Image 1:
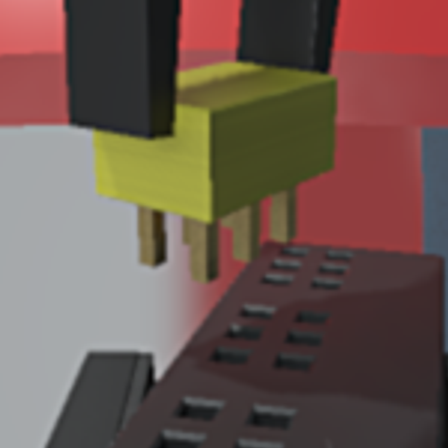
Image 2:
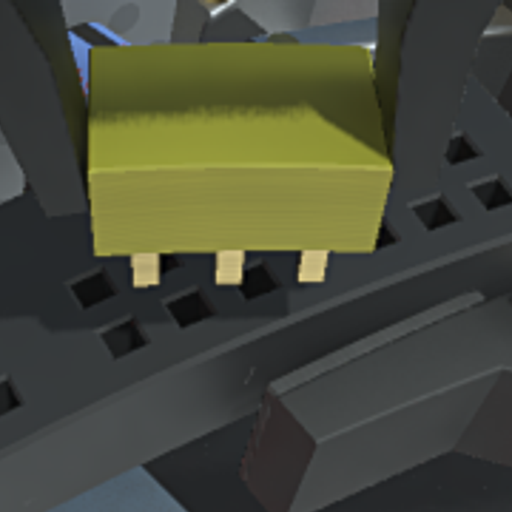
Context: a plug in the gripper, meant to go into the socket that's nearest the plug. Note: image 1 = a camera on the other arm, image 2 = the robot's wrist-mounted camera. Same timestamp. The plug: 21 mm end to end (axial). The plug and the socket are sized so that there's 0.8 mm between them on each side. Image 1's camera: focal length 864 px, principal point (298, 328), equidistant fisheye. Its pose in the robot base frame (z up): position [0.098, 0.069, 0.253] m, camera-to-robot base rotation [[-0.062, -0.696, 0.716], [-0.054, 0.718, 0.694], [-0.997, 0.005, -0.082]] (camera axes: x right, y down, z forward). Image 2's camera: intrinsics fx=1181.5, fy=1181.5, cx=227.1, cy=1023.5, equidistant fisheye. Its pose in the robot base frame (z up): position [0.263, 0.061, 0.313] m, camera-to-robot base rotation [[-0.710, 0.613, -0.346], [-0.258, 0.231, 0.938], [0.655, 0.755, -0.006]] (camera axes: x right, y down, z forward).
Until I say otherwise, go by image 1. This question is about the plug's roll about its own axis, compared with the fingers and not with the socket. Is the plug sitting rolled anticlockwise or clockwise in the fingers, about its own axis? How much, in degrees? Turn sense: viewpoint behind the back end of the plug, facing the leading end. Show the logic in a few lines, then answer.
Across its leading end, its midline runs from (188, 240) to (254, 259)
Square in the fingers, that would run from (188, 240) to (254, 259)
So it's rolled about 0°
Answer: 0 degrees

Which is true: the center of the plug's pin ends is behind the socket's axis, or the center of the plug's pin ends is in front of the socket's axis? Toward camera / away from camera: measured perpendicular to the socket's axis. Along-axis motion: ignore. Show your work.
Image 1: leading end at (220, 249), socket at (274, 335)
Image 2: leading end at (225, 244), socket at (172, 282)
Let g be the gap along the axis, d the offset away from image 1's camera, and s the offset to the right in image 1
s ≈ -7.1 mm
In image 1 it looks 10.4 mm out along the axis: 0.93 g + 0.37 d + 0.01 s = 10.4
In image 2 it looks 5.8 mm across the axis (right is positive): -0.85 d - 0.52 s = 5.8
Solving: g = 12.2 mm, d = -2.5 mm
Answer: In front

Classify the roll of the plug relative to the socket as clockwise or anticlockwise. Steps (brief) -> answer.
Across its leading end, its midline runs from (188, 240) to (254, 259)
Matched to the socket, that would run from (180, 246) to (261, 253)
So it's rolled about 24° clockwise
Answer: Clockwise

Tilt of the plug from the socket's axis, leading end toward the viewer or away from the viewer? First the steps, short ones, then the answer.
If it were straight, the plug would be seen about 74° from end-on
It's seen about 68° from end-on
Its back end leans 74 - 68 = 6° toward the viewer, so its leading end points away from the viewer
Answer: Away

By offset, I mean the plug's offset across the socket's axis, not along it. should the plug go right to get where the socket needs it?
yes

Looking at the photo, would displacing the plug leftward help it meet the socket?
No

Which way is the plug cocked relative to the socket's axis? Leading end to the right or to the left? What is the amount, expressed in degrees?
Right, 1 degree

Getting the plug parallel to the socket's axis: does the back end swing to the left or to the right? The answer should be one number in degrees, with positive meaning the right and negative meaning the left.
1

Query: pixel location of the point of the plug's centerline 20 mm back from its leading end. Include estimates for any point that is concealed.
(219, 90)

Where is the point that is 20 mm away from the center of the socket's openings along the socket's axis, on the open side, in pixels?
(278, 186)

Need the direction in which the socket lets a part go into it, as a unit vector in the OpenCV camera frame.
[-0.04, 0.93, 0.36]

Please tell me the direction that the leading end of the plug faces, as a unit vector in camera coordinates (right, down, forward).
[-0.03, 0.89, 0.45]

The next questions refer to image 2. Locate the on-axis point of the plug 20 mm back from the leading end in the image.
(235, 107)

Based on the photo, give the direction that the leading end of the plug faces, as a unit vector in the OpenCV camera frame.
[-0.04, 0.04, 1.00]

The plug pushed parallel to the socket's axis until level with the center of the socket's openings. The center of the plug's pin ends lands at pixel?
(230, 308)

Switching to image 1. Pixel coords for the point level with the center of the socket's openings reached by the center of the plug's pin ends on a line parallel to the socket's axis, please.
(220, 341)

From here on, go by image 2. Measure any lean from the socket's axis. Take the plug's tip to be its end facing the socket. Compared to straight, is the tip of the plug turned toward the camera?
Yes

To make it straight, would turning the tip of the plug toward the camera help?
No
